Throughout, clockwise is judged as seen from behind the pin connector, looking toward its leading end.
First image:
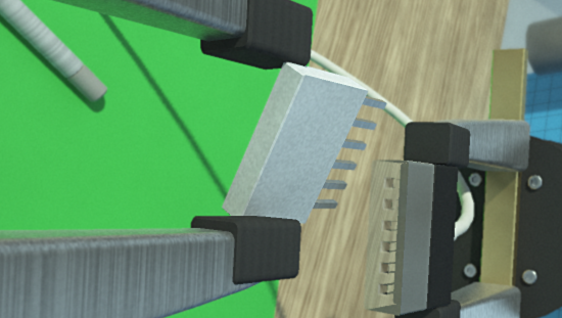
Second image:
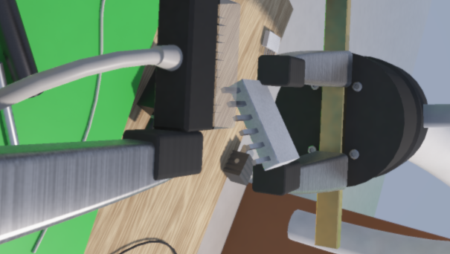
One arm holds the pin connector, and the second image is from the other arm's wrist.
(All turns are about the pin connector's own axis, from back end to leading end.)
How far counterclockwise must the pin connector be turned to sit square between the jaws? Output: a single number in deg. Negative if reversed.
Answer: +29
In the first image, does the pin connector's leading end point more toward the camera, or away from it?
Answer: Away
